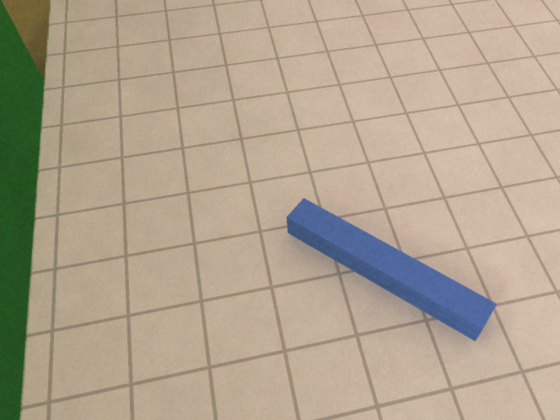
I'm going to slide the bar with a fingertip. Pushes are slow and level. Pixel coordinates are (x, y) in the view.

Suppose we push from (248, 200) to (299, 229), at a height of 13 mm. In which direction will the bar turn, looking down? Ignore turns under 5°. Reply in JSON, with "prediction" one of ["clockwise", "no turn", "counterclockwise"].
{"prediction": "no turn"}
